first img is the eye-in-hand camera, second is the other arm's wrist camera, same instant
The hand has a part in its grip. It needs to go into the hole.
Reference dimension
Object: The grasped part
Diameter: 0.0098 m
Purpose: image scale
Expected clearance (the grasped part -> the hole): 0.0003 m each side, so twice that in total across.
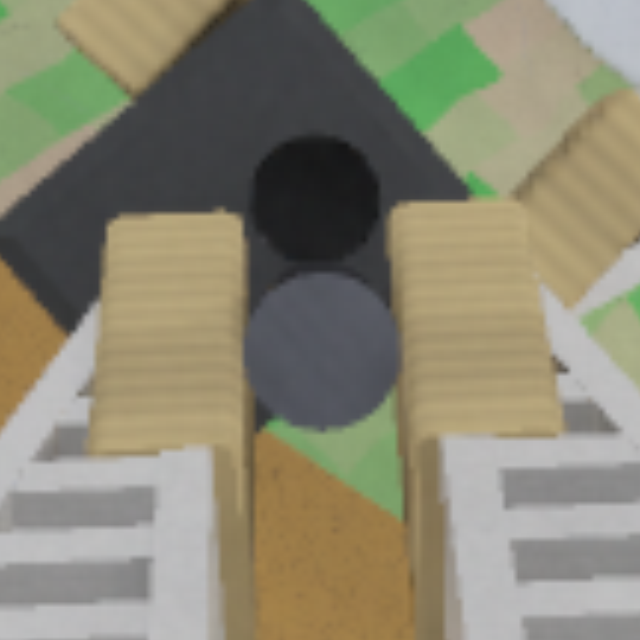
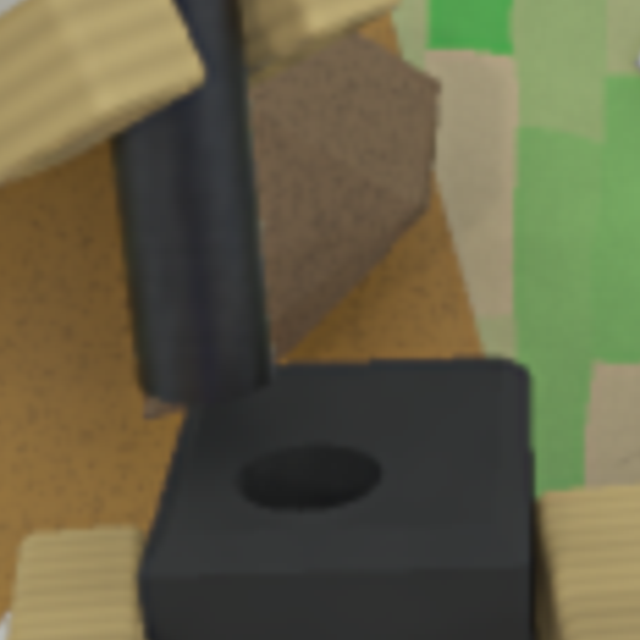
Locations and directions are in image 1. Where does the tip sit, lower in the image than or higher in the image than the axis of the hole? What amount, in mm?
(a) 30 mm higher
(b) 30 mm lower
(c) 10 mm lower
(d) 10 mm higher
c

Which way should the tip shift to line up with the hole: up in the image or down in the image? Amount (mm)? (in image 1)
up, 10 mm

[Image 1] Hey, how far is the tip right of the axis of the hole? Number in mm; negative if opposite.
0
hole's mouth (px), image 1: (314, 200)
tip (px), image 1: (320, 324)
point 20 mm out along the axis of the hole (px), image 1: (314, 199)
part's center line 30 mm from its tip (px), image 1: (321, 344)
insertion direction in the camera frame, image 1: [-0.01, -0.01, 1.00]
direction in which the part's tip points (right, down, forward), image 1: [-0.01, -0.01, 1.00]
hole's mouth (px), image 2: (308, 477)
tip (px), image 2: (205, 376)
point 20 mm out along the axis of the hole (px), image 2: (286, 208)
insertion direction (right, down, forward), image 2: [0.06, 0.88, 0.47]
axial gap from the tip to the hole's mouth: 5 mm
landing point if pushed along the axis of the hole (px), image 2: (212, 443)
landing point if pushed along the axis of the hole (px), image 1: (320, 321)
